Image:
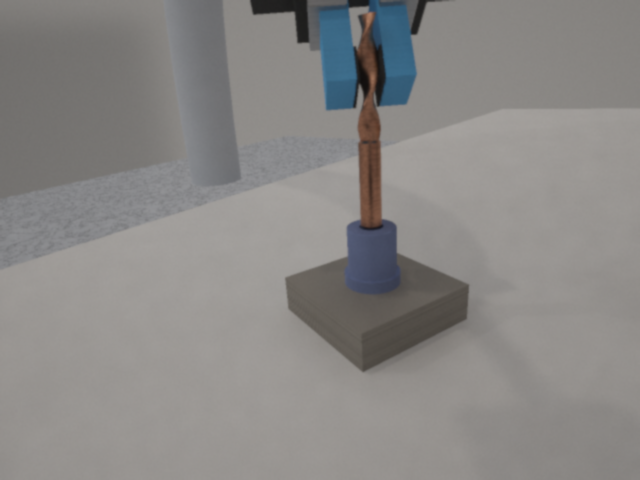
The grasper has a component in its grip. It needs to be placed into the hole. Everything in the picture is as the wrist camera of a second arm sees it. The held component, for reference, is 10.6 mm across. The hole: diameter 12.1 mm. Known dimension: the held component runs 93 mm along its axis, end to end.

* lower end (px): x=371, y=225
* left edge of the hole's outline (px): x=359, y=226
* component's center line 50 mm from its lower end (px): x=369, y=121
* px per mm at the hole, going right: 2.0
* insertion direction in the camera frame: [0.07, 0.93, 0.37]
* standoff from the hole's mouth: 0.2 mm
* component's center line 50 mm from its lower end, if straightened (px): x=368, y=122
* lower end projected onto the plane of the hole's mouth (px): x=371, y=226
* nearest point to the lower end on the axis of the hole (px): x=371, y=225
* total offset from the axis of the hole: 0.0 mm
